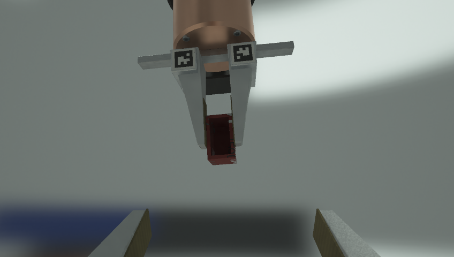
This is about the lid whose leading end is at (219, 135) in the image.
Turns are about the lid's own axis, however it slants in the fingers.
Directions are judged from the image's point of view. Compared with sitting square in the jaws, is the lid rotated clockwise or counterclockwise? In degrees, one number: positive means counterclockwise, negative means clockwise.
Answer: 0.0
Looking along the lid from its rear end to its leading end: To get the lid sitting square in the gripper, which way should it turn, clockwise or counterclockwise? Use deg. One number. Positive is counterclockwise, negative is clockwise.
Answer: 0.0
